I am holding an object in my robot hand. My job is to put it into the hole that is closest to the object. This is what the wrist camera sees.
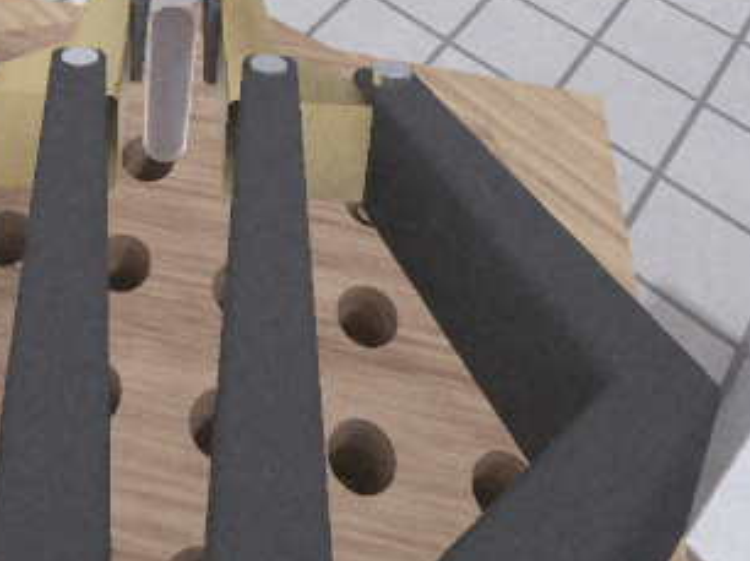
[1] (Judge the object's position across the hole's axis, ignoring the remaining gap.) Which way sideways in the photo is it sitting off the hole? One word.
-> right

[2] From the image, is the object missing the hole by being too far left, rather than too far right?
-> No

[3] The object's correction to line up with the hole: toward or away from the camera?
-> Away
